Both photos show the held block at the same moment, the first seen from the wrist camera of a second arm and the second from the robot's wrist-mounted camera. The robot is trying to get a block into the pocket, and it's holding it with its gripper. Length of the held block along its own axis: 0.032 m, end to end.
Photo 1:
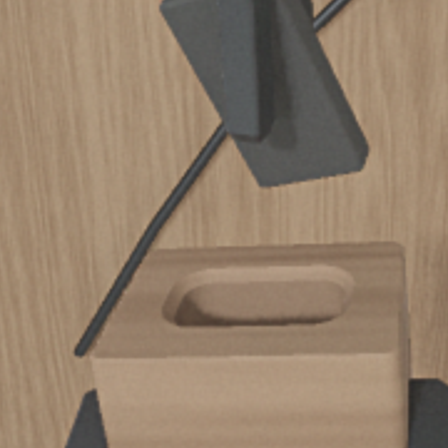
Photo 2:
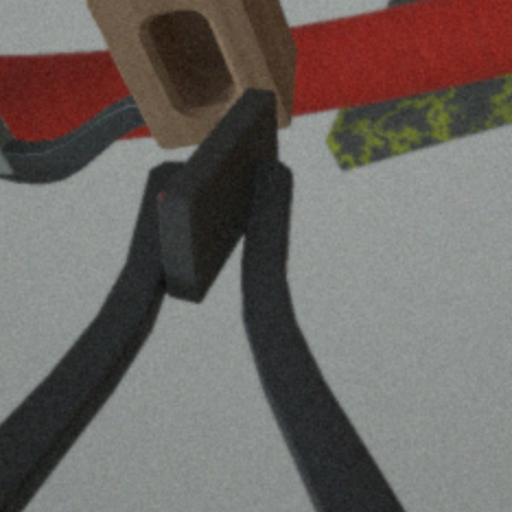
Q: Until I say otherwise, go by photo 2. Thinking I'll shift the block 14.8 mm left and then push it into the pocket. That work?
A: Not yet. Tilt the block's back end 18° right and 10° to the far side, pivoting on its tip. Turn it 11° counterclockwise, as seen from its back end. Then make that move, and push it straight in.
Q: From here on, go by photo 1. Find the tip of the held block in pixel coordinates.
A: (315, 170)
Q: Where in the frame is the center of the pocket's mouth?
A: (259, 294)
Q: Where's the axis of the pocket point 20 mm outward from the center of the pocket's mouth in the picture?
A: (241, 160)
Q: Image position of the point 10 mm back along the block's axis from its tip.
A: (287, 116)
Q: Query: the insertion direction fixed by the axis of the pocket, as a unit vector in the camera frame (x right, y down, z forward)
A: [0.08, 0.94, 0.33]
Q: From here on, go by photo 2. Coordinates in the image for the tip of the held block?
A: (264, 131)
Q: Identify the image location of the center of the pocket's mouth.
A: (192, 65)
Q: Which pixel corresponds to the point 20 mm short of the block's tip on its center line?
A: (215, 199)
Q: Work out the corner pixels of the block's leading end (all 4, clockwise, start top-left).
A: (249, 88), (273, 92), (278, 173), (254, 169)
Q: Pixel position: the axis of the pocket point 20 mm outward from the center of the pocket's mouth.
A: (172, 145)
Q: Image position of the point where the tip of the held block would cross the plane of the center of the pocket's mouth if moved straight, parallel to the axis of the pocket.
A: (269, 83)
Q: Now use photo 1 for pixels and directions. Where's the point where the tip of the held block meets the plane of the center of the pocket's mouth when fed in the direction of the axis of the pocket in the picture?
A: (323, 246)
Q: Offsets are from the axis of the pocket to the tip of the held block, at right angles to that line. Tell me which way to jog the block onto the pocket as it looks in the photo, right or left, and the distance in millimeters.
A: Left, 9.8 millimeters
